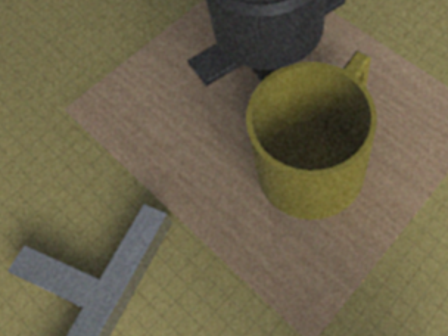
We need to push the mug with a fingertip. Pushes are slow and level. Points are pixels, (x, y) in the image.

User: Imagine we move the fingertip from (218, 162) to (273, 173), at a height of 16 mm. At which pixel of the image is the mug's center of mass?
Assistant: (315, 141)

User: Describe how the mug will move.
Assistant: It slides, and turns counterclockwise by about 15° (seen from above).
